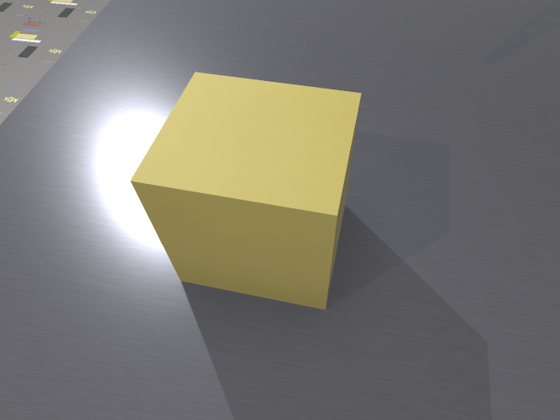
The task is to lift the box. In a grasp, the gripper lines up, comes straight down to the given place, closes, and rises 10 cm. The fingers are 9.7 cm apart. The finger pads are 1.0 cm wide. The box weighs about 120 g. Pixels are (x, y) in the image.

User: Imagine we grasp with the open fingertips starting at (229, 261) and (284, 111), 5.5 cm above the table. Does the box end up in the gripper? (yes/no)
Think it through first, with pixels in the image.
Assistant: Way in: clear.
The fingers overlap it by 2.8 cm from their tips.
Width at the pads: 7.1 cm
Once gripped, the pads press on it head-on.
Weight: about 120 g
Center of mass: (262, 195), 0.3 cm horizontally from the middle of where it's gripped
The pads can hold that.
Answer: yes
